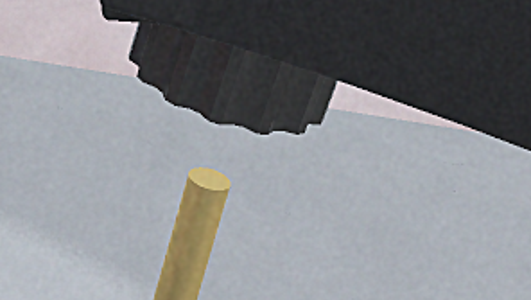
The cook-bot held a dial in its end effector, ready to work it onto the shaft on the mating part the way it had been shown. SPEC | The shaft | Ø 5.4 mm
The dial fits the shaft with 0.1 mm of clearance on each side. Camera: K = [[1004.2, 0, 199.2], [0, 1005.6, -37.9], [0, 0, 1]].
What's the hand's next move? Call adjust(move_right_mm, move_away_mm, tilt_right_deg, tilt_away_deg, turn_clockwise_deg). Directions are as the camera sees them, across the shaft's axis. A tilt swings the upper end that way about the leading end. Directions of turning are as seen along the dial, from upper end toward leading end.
adjust(1.2, 1.4, -3, 2, 0)

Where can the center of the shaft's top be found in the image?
(209, 178)

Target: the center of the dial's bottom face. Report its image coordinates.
(227, 81)

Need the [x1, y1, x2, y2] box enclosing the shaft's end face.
[188, 167, 230, 190]

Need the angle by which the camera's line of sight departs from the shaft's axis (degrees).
63

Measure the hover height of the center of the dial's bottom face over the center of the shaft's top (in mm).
13

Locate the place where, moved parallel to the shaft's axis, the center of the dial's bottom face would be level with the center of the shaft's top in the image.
(198, 181)

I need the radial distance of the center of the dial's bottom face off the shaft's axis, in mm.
2
